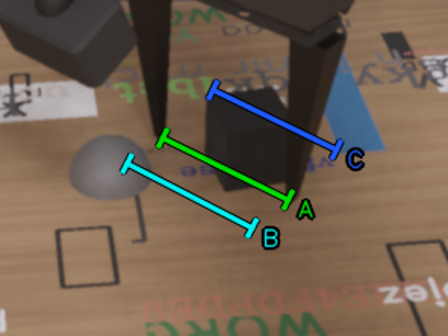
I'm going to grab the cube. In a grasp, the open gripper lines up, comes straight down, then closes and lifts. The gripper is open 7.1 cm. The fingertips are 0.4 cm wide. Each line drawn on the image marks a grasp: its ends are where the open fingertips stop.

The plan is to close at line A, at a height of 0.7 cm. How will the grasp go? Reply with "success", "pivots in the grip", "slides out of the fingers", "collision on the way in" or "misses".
slides out of the fingers
